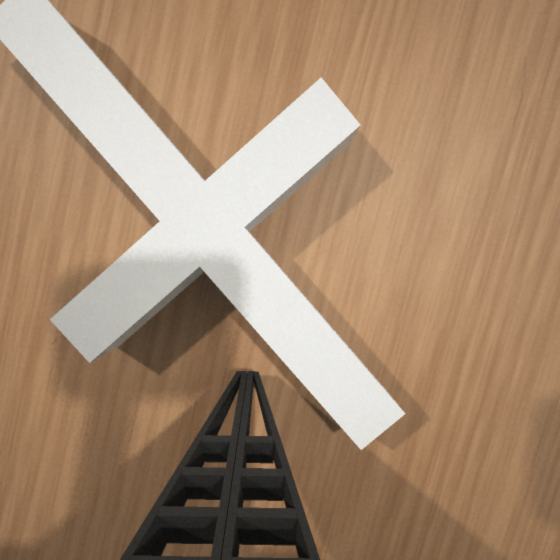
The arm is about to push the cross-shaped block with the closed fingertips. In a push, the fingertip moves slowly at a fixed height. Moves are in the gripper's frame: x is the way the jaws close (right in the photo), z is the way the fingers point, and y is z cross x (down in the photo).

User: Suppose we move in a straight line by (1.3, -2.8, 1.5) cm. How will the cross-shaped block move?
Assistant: It slides, and turns counterclockwise by about 15° (seen from above).

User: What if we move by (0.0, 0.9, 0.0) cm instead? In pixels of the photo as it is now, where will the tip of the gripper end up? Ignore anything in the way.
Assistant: (249, 395)
